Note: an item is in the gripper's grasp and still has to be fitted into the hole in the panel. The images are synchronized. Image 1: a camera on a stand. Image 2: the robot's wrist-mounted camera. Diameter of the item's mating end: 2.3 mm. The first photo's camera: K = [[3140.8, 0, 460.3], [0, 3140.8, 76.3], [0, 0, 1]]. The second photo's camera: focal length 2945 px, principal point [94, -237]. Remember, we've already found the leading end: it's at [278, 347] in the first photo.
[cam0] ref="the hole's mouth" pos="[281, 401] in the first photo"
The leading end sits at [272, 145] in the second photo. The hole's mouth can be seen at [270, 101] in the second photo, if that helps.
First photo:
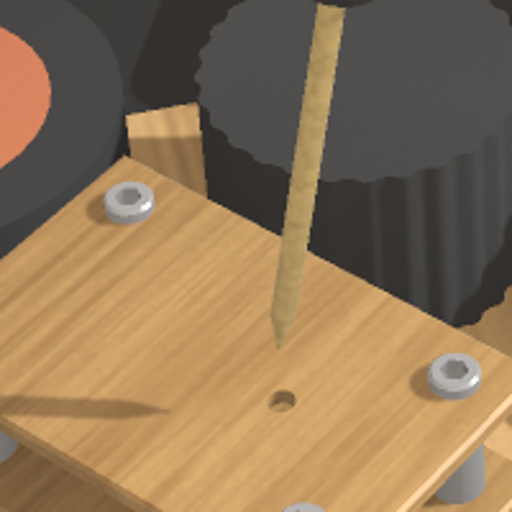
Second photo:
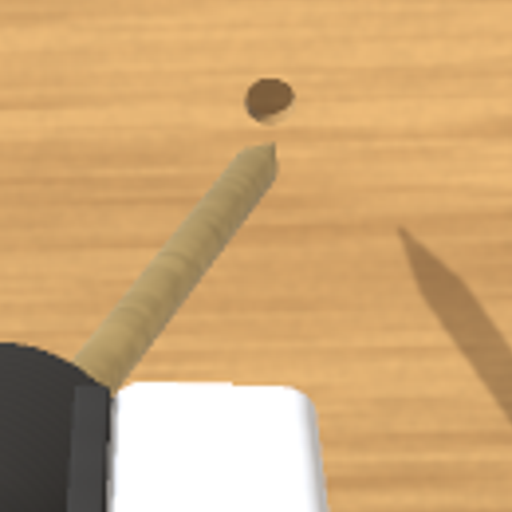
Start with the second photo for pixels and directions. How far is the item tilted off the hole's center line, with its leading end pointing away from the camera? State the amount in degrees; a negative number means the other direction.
1.3

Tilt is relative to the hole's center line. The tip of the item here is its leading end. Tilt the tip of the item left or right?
Left

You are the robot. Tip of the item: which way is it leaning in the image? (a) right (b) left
a

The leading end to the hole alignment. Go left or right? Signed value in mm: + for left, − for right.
0
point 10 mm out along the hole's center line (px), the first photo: [274, 323]
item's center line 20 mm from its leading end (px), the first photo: [308, 153]
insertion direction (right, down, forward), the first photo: [0.02, 0.75, 0.66]
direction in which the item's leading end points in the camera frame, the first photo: [-0.16, 0.86, 0.48]
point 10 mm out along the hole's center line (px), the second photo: [273, 171]
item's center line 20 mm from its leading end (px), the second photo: [155, 297]
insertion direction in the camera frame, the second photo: [0.04, -0.23, 0.97]
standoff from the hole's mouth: 7 mm
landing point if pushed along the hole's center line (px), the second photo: [270, 98]
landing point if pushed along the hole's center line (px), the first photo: [282, 402]
